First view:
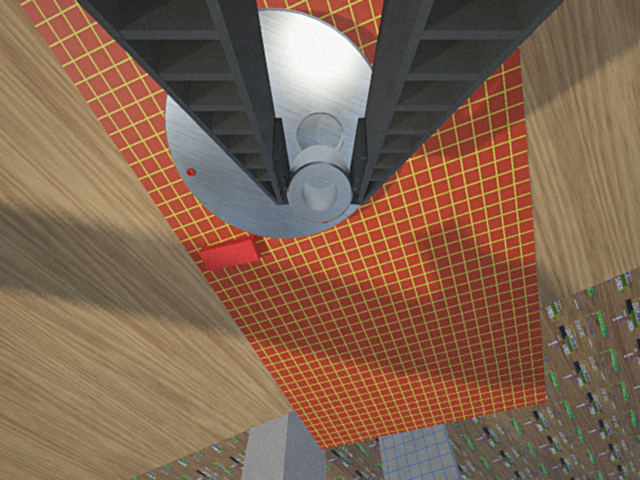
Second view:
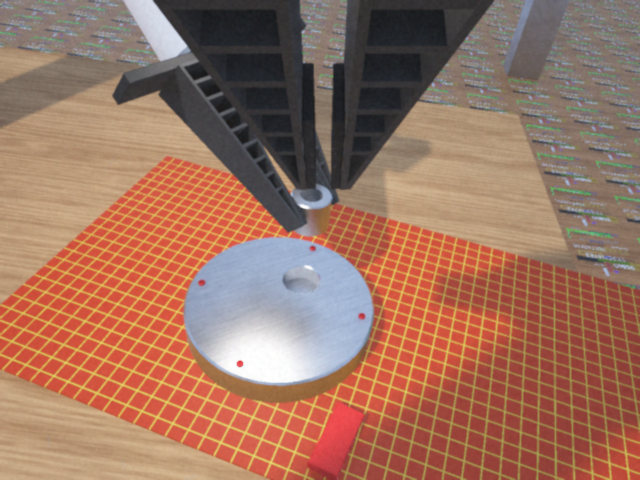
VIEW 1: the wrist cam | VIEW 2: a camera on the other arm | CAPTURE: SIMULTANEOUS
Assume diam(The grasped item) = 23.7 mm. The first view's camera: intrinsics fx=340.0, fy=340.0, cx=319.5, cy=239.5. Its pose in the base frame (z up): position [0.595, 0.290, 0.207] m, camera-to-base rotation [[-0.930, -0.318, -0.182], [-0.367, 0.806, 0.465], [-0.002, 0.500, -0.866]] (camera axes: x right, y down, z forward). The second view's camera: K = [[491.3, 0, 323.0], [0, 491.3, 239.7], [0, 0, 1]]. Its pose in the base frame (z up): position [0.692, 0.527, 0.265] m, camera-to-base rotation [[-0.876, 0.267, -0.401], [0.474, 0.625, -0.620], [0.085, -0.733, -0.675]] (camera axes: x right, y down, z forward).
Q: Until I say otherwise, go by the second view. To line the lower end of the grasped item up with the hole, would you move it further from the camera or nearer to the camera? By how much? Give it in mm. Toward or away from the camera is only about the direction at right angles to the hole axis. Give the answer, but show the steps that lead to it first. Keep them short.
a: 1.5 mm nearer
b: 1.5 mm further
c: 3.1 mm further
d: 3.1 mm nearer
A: The second view: leading end at [309, 223], hole at [301, 279]
The first view: leading end at [320, 173], hole at [320, 137]
Let g be the gap along the axis, d the offset away from the second view's camera, and s the offset to the right in the second view
s ≈ 2.0 mm
In the second view it looks 33.8 mm out along the axis: 0.68 g + 0.73 d = 33.8
In the first view it looks 14.2 mm out along the axis: 0.23 g - 0.61 d + 0.76 s = 14.2
Solving: g = 51.3 mm, d = -1.5 mm
=> b
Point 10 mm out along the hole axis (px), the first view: [320, 142]
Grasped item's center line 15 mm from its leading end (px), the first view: [319, 187]
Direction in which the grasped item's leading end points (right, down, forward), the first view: [0.00, -0.51, 0.86]
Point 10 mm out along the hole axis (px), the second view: [302, 268]
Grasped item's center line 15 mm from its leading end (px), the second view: [310, 203]
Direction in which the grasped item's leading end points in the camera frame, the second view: [-0.09, 0.73, 0.68]
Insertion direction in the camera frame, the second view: [-0.09, 0.73, 0.67]
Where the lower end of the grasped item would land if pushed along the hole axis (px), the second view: [304, 280]
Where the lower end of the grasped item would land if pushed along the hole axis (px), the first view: [320, 142]
